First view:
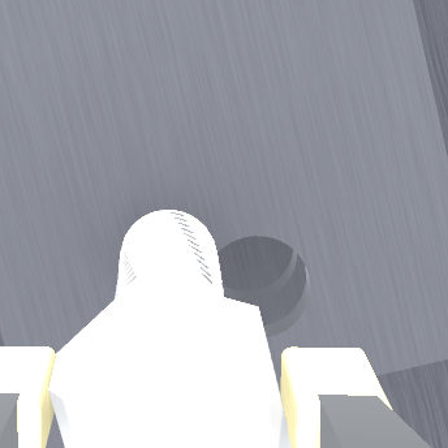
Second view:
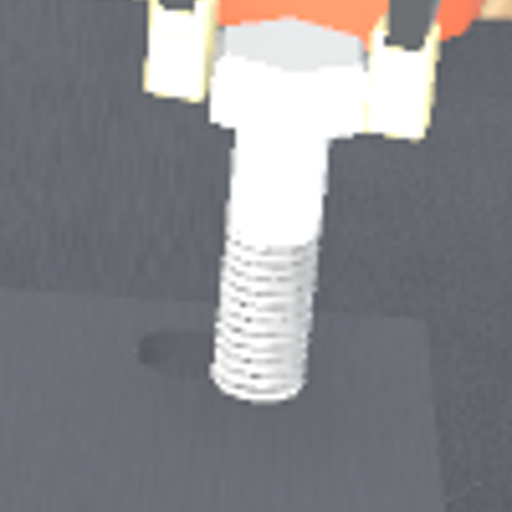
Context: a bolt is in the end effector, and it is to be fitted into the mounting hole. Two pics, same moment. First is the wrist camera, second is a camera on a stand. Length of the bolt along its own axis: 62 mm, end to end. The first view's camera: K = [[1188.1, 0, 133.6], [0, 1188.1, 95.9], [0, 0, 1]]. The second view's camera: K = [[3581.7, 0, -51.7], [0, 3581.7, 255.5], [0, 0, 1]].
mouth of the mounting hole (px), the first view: (256, 287)
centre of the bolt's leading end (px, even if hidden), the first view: (168, 254)
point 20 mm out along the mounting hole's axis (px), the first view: (267, 329)
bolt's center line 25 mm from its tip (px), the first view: (169, 310)
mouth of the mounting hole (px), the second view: (184, 353)
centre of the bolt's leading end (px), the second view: (257, 381)
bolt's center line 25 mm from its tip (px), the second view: (271, 249)
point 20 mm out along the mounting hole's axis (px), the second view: (193, 250)
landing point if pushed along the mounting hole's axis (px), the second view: (257, 384)
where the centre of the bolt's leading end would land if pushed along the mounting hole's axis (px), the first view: (168, 254)

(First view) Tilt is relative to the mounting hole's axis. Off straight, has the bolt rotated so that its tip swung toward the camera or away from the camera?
Toward the camera

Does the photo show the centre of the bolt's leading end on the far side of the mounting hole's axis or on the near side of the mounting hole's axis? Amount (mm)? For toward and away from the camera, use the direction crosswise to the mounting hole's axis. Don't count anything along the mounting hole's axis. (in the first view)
7.5 mm to the near side

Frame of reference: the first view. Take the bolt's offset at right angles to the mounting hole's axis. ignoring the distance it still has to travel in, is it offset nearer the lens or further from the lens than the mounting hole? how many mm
nearer the lens, 7.5 mm

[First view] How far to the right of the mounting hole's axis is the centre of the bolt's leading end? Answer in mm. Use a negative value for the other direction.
-13.5
